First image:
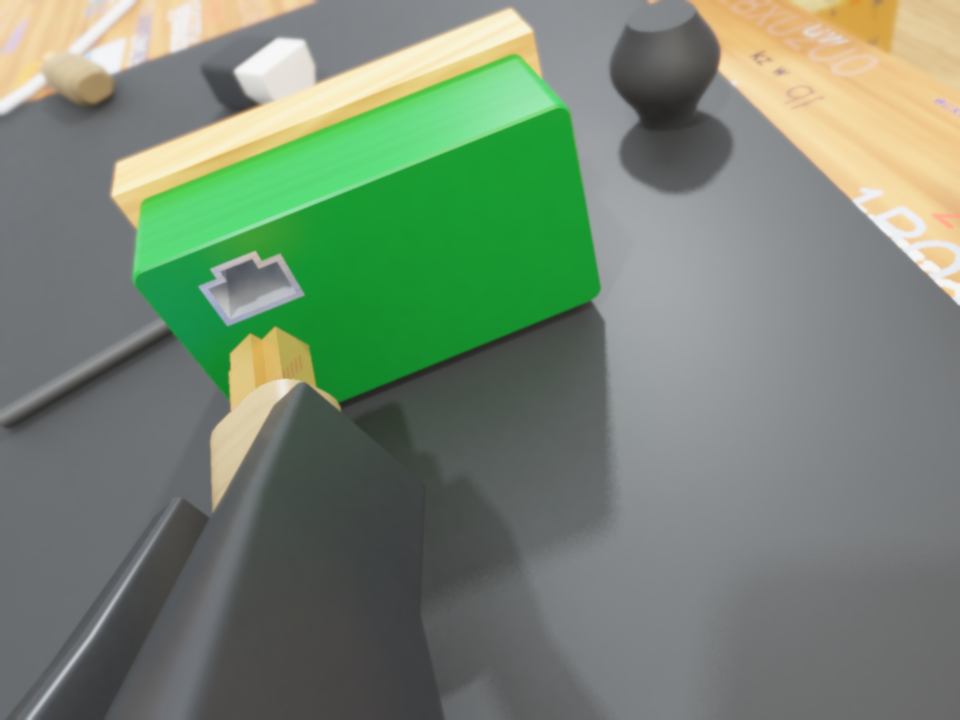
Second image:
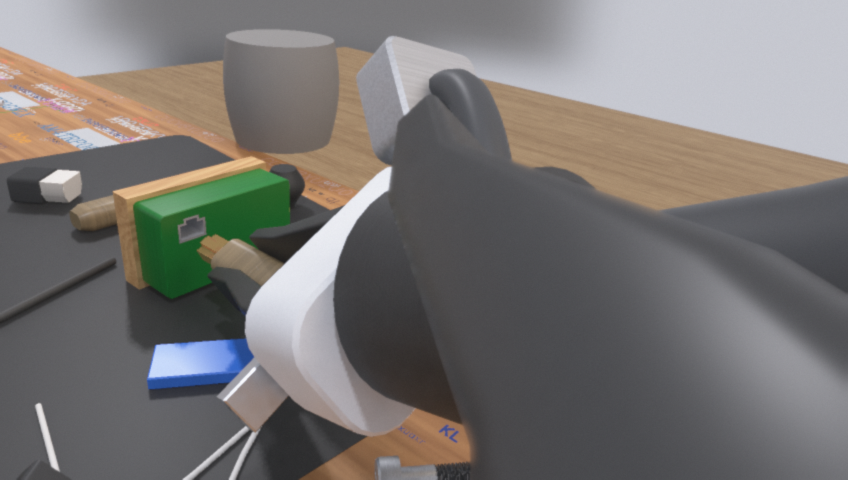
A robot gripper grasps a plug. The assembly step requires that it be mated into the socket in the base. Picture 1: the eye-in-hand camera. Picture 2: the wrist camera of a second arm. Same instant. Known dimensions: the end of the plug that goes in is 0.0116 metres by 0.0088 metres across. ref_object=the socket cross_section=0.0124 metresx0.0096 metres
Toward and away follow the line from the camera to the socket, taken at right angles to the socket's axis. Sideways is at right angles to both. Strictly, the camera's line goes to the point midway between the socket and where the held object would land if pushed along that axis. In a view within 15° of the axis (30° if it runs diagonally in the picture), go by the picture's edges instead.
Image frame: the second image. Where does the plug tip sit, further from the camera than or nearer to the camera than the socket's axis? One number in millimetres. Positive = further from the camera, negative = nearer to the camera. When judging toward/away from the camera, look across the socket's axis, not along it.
2.6
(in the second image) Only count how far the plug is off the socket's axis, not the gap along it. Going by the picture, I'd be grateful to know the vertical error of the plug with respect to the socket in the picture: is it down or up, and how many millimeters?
Down, 3.1 mm
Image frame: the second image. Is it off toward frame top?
No
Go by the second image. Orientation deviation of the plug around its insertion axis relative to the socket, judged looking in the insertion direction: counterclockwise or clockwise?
counterclockwise
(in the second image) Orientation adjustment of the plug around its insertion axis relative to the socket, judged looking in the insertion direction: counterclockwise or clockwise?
clockwise
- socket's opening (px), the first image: (253, 290)
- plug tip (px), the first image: (268, 357)
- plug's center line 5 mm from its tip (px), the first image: (271, 378)
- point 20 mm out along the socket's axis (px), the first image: (261, 368)
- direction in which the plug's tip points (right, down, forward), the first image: [-0.29, -0.66, 0.69]
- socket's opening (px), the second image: (192, 230)
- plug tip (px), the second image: (208, 246)
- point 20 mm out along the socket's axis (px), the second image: (217, 243)
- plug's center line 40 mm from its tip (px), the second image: (263, 277)
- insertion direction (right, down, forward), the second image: [-0.78, -0.32, 0.54]
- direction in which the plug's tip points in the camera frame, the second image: [-0.78, -0.32, 0.54]
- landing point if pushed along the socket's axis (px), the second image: (192, 237)
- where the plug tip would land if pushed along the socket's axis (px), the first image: (263, 308)
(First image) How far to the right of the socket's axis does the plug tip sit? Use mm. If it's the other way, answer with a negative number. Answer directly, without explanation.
1.3
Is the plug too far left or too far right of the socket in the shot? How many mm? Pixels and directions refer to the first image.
Right, 1.3 mm
